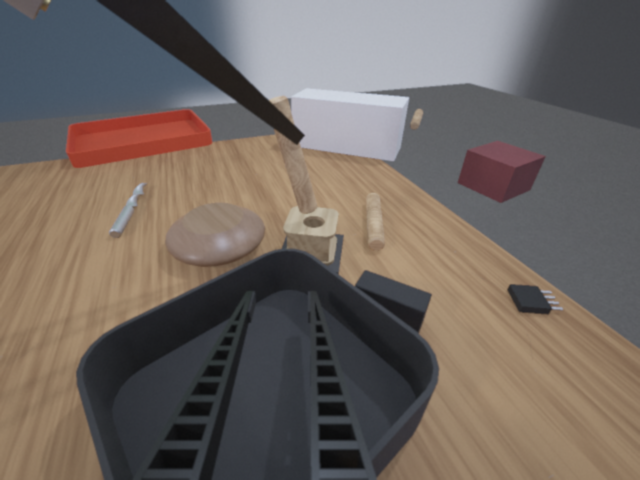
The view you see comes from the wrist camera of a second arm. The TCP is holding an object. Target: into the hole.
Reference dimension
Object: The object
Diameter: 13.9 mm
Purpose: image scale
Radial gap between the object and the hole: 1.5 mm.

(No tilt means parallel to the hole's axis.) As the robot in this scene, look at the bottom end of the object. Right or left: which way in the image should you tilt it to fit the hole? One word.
left

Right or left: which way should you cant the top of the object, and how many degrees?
Right, 15 degrees

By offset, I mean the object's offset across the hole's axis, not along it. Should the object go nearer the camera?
No

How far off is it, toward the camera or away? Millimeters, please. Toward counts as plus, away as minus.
+2.1 mm

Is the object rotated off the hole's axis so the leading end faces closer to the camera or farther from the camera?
Closer
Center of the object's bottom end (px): (308, 210)
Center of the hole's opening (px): (313, 221)
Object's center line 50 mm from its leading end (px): (289, 144)
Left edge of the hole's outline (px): (302, 221)
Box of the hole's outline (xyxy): [302, 215, 324, 227]
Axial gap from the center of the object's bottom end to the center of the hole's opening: 11.6 mm
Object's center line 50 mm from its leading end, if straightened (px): (308, 143)
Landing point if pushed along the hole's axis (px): (308, 223)
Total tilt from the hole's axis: 15 degrees
